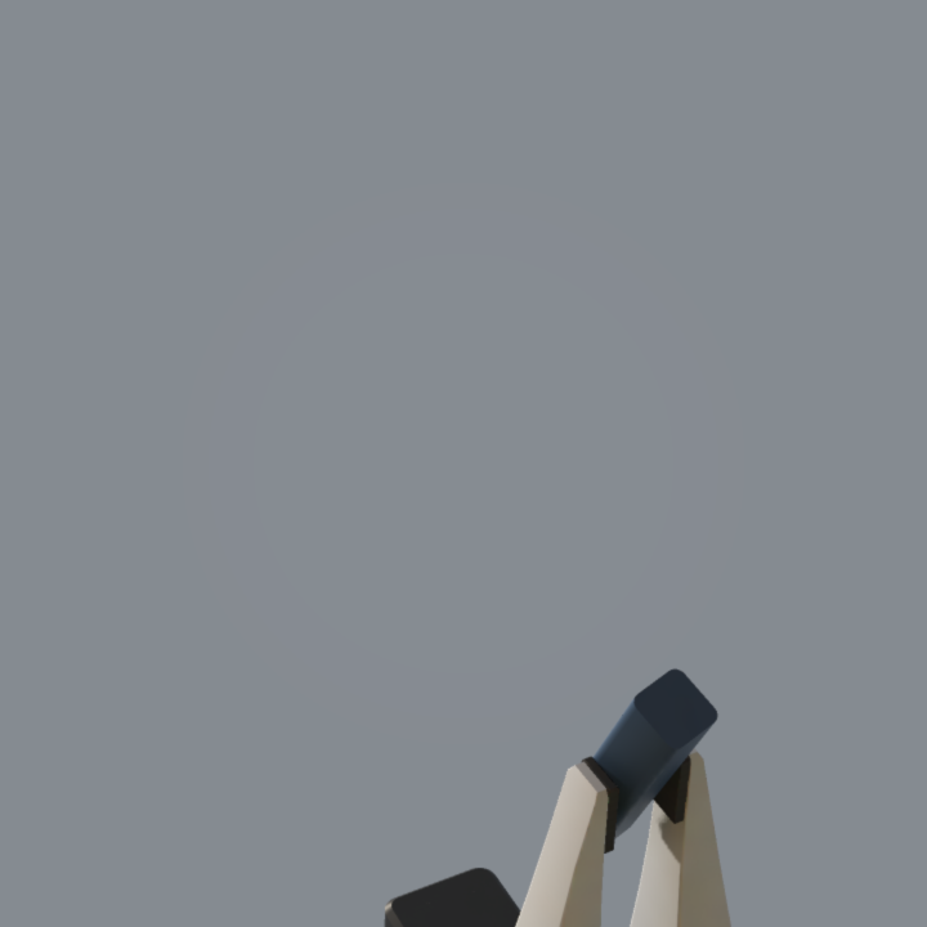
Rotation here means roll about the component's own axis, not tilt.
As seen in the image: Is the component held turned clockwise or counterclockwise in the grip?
Counterclockwise
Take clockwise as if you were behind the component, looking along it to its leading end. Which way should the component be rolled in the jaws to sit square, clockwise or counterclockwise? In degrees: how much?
Counterclockwise, 14 degrees
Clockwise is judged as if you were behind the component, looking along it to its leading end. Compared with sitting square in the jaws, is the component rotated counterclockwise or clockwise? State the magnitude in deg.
Clockwise, 14 degrees
